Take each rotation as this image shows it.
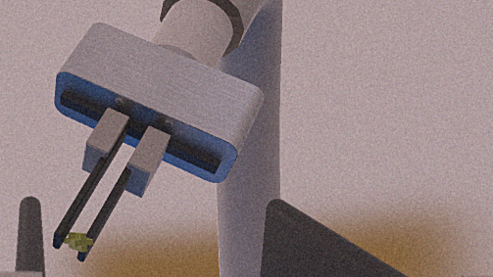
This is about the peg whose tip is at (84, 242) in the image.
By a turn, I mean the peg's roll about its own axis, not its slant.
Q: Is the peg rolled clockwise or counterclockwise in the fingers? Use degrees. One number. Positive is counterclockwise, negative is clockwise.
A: +31
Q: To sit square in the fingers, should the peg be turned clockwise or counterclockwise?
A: Clockwise
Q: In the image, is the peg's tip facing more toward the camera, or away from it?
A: Toward
